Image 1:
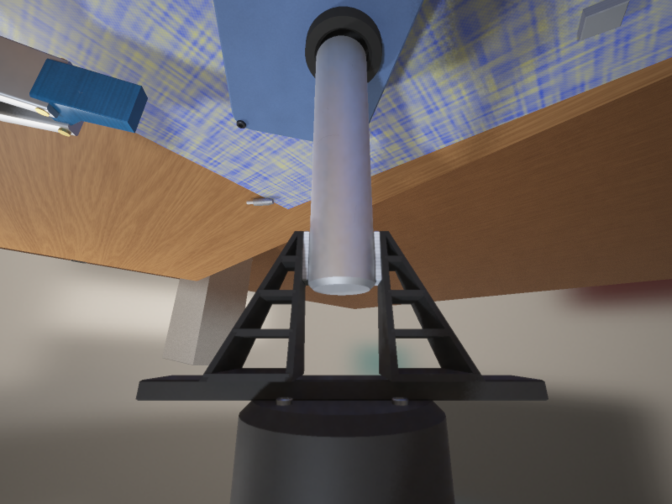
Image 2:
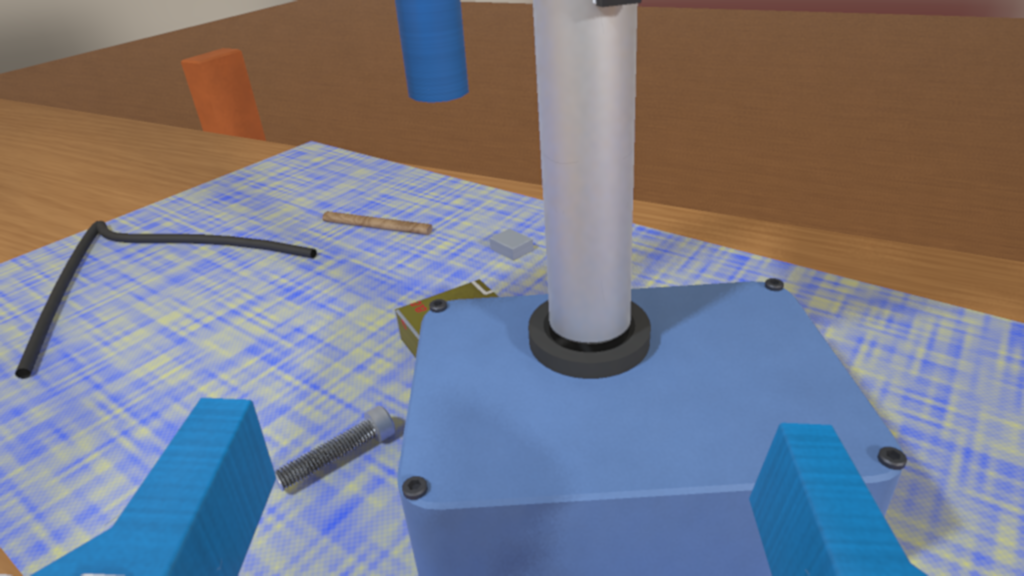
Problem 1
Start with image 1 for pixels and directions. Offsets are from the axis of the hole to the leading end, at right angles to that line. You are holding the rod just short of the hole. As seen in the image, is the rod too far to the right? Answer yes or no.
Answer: No
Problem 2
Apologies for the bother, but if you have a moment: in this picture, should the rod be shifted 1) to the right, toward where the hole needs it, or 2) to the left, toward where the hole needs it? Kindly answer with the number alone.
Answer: 1
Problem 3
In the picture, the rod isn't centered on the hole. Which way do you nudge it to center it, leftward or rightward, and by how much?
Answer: Rightward, 1 mm
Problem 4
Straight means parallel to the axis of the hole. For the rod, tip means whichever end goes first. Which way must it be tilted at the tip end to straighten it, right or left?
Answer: right
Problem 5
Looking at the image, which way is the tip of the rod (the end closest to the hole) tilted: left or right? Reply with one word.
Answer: left
